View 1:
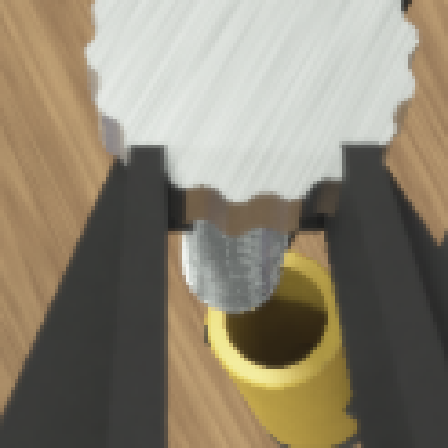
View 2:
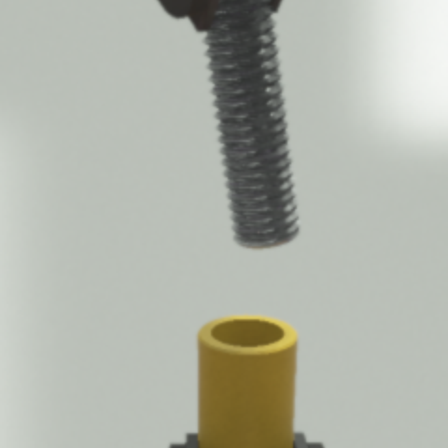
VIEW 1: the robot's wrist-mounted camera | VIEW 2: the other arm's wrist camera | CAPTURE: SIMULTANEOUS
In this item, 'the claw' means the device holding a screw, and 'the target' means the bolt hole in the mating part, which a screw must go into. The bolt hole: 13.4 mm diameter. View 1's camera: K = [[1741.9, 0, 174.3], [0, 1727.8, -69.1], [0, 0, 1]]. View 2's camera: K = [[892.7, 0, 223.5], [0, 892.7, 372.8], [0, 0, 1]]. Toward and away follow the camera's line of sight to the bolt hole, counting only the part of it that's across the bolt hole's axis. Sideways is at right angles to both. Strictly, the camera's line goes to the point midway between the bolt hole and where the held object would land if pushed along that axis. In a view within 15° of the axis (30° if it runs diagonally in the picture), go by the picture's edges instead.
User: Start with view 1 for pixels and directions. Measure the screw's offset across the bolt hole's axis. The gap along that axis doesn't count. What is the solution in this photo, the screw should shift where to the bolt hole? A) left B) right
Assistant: B
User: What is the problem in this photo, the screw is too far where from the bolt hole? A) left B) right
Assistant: A
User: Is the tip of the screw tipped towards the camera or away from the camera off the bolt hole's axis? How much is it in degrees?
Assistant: Away, 5°
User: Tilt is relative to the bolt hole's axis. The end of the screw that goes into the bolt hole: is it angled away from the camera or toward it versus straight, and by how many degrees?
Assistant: Away from the camera, 5°
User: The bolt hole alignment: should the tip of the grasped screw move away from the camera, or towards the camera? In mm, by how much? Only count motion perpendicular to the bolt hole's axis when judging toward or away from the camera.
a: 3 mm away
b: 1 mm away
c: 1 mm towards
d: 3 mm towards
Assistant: d
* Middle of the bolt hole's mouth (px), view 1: (275, 316)
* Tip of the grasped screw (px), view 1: (232, 266)
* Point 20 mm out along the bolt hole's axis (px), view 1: (253, 272)
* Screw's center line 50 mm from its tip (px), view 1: (246, 111)
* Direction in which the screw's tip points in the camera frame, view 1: [0.00, 0.47, 0.88]
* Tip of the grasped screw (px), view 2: (267, 236)
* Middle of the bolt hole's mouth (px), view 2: (247, 332)
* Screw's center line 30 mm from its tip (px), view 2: (242, 55)
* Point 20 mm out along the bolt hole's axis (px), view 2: (249, 223)
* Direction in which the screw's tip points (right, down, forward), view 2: [0.15, 0.85, 0.50]
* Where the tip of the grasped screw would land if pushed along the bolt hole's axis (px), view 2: (265, 332)
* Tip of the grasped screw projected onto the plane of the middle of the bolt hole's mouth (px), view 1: (253, 306)
